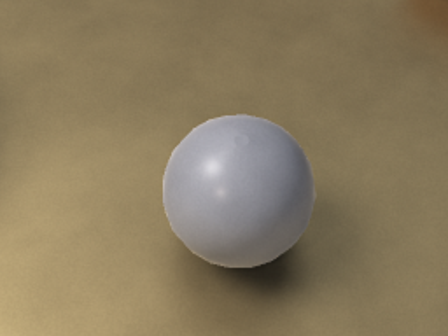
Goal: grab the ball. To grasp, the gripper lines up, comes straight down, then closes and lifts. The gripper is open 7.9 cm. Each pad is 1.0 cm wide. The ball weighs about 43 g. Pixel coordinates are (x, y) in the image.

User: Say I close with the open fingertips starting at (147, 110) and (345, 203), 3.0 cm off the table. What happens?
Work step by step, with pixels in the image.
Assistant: Way in: clear.
The fingers overlap it by 2.1 cm from their tips.
Width at the pads: 4.7 cm
Once gripped, the pads press on it about 20° from head-on.
Weight: about 43 g
Center of mass: (238, 191), 1.1 cm horizontally from the middle of where it's gripped
The pads can hold that.
Answer: It's held firmly, and lifts cleanly.
